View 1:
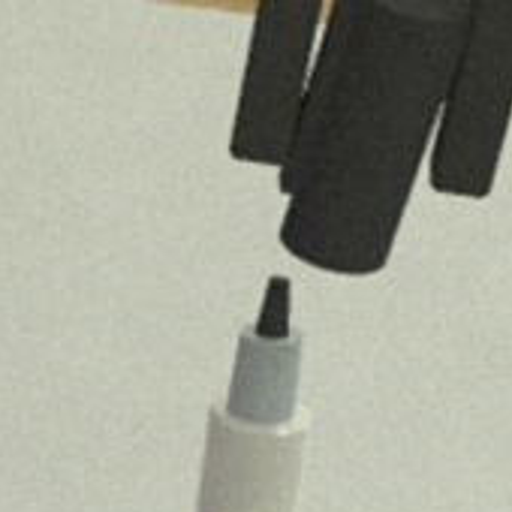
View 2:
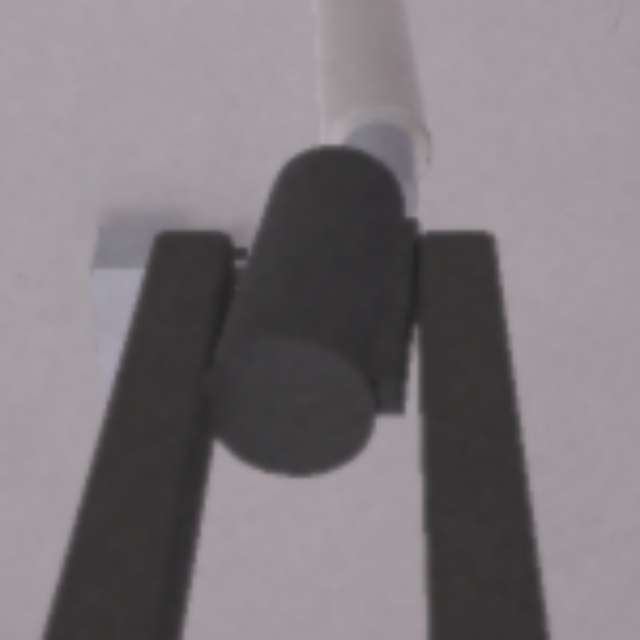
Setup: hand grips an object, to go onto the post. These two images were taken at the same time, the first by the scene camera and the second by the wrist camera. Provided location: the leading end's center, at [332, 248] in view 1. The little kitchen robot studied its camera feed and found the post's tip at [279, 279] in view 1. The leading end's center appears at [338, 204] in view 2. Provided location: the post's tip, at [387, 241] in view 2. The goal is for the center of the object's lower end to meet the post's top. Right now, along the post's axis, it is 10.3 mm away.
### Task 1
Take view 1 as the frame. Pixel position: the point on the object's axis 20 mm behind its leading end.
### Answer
[376, 116]

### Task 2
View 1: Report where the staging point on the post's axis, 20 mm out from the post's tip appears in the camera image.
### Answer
[298, 147]

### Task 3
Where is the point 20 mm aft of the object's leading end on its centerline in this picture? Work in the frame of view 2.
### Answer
[314, 302]

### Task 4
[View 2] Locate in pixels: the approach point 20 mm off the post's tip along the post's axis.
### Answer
[399, 345]

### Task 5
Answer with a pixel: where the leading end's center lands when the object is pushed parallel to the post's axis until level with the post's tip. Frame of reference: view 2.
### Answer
[334, 156]

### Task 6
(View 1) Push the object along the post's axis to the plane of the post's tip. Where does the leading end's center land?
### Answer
[321, 317]

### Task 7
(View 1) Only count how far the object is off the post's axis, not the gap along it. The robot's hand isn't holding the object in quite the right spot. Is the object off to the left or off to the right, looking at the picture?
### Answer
It's off to the right.

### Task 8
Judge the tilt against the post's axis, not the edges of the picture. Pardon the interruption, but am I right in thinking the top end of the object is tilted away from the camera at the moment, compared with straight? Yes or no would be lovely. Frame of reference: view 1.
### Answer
No

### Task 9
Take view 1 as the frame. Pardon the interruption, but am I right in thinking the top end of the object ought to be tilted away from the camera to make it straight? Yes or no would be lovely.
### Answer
Yes

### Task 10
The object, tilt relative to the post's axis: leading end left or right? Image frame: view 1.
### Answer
left

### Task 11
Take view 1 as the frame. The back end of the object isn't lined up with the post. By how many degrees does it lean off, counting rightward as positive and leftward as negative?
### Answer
+9°

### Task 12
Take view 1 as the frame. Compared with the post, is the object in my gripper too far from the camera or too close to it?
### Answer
It's too close to the camera.

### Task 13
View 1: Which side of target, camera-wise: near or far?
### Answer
Near.

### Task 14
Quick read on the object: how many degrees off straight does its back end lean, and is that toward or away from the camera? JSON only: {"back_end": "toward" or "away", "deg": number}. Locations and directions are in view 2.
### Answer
{"back_end": "toward", "deg": 5}

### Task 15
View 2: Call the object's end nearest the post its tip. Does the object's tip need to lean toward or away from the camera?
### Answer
It needs to lean toward the camera.

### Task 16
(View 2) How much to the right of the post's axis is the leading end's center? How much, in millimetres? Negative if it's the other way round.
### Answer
-5.6

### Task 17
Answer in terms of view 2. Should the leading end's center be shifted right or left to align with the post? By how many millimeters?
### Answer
right, 5.6 mm
